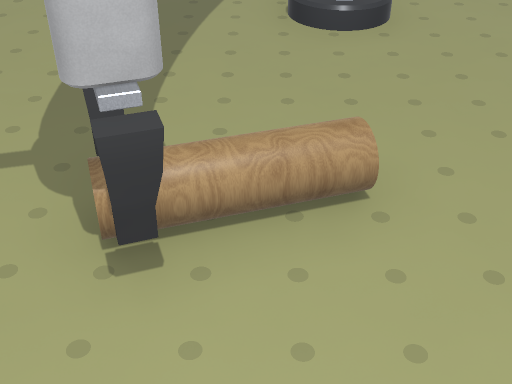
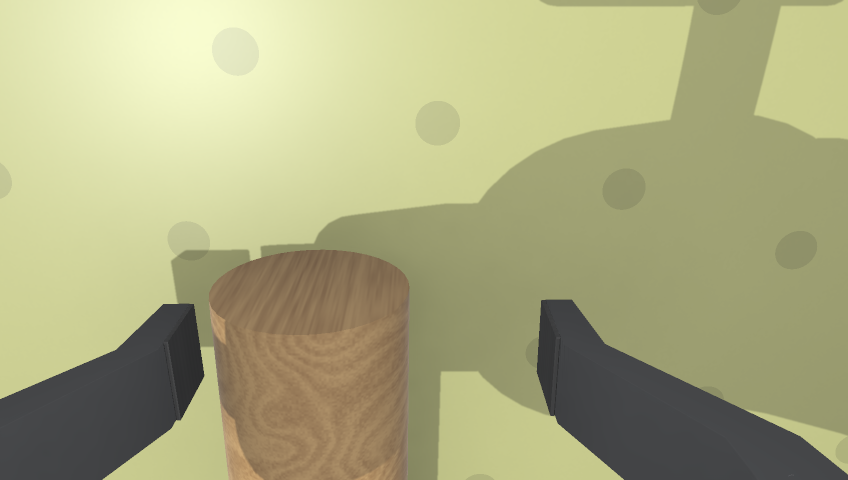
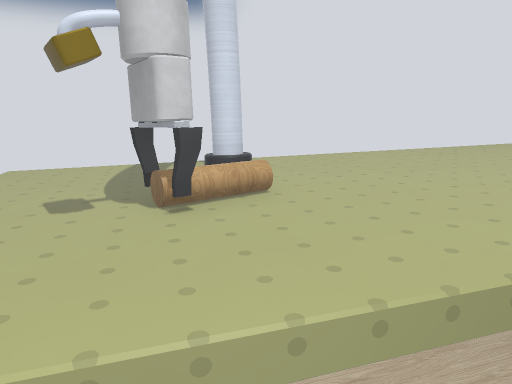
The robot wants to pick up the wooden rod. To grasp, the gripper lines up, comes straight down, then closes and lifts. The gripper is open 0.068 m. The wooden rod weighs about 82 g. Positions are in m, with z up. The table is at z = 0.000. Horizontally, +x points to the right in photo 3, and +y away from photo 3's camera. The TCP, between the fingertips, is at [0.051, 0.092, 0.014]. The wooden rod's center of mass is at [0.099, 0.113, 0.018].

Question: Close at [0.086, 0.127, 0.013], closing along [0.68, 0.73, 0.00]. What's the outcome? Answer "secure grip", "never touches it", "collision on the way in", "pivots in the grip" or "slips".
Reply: collision on the way in
